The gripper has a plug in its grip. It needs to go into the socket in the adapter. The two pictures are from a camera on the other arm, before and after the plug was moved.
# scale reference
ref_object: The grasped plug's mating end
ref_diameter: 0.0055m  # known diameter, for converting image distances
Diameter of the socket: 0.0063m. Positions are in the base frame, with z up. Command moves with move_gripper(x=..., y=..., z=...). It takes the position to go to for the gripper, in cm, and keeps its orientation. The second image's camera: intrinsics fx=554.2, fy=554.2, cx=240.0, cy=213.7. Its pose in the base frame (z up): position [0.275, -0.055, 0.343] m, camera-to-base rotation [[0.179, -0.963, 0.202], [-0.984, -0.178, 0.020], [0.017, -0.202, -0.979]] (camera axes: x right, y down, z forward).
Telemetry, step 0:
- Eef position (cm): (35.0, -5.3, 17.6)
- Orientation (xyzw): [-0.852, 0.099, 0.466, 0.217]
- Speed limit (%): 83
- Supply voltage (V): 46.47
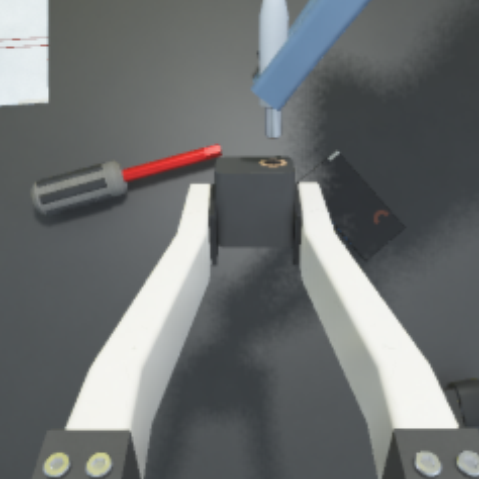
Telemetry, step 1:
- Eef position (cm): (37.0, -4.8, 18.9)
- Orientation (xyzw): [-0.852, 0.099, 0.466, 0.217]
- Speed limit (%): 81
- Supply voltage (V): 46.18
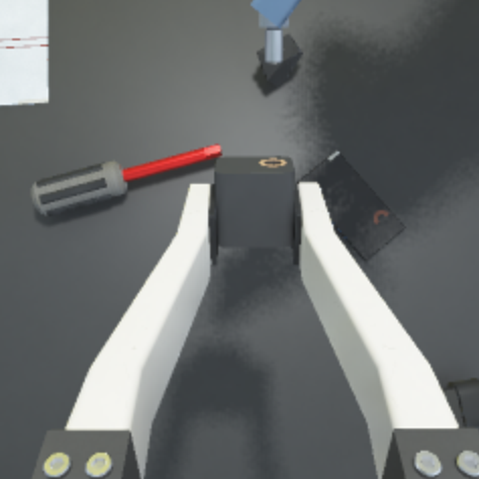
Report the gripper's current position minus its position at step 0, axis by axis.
(2.0, 0.5, 1.3)
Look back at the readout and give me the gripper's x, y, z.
(37.0, -4.8, 18.9)
